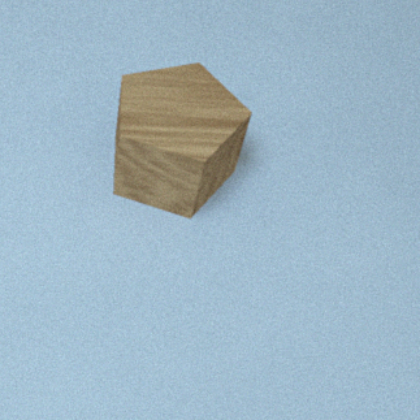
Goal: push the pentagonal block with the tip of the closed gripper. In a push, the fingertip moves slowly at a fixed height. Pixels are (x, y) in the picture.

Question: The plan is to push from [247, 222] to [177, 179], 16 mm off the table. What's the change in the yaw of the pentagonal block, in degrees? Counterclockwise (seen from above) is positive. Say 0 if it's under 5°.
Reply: -12

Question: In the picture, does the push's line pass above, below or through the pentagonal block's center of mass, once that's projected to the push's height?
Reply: Below it

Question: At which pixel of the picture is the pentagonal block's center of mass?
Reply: [173, 138]

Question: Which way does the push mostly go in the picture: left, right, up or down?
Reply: left
